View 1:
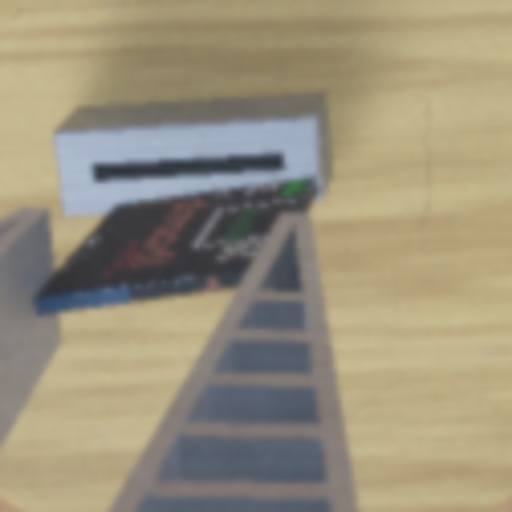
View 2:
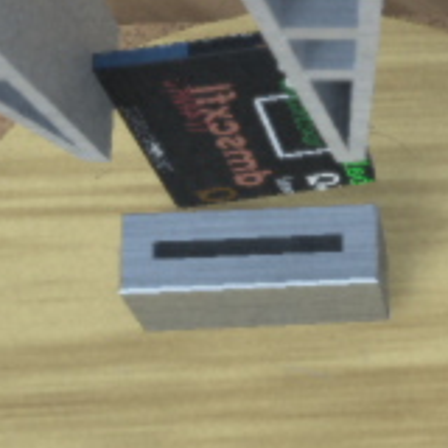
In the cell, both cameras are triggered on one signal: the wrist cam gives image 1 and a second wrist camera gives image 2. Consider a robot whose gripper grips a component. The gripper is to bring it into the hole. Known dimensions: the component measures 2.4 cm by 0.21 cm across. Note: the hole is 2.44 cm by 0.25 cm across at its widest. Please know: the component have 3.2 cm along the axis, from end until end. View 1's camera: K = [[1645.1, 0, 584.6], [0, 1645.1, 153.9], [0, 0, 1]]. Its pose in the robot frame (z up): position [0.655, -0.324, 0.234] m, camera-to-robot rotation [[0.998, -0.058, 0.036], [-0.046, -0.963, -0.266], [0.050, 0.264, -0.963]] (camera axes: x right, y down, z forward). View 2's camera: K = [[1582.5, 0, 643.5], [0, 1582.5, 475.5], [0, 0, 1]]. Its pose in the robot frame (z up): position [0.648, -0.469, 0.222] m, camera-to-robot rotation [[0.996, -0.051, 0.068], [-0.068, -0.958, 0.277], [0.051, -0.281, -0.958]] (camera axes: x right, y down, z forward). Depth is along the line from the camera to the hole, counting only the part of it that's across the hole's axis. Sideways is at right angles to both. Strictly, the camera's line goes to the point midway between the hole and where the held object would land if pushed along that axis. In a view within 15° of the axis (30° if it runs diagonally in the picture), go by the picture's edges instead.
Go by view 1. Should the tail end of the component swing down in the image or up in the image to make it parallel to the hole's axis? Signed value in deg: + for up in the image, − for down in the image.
0.1

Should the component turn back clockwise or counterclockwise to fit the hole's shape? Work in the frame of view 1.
clockwise

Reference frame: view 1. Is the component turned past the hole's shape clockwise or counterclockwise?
counterclockwise

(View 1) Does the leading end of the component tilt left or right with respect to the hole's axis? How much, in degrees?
right, 2.2 degrees

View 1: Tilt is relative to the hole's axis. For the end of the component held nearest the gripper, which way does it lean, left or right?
left

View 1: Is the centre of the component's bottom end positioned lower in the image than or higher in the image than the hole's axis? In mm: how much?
higher, 0.6 mm

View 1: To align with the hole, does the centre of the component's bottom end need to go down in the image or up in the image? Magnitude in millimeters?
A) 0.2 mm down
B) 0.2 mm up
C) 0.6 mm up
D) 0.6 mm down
D

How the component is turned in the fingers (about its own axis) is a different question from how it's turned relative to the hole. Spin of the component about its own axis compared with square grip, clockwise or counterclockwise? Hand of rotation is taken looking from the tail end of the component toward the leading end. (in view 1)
counterclockwise
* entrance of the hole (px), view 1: [188, 167]
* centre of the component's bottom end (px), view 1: [217, 197]
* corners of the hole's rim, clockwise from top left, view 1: [90, 163], [284, 152], [286, 171], [93, 182]
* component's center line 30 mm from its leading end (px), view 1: [157, 284]
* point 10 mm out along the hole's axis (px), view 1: [173, 189]
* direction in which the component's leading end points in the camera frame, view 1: [-0.01, -0.27, 0.96]
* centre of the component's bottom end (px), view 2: [276, 188]
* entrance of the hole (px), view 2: [248, 246]
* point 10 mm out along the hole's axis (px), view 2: [233, 212]
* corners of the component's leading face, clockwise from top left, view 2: [176, 194], [374, 166], [376, 181], [178, 210]
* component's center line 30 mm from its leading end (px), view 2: [215, 56]
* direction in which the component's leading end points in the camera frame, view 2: [-0.01, 0.28, 0.96]
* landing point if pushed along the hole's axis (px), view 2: [297, 242]
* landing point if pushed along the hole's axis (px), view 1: [238, 162]
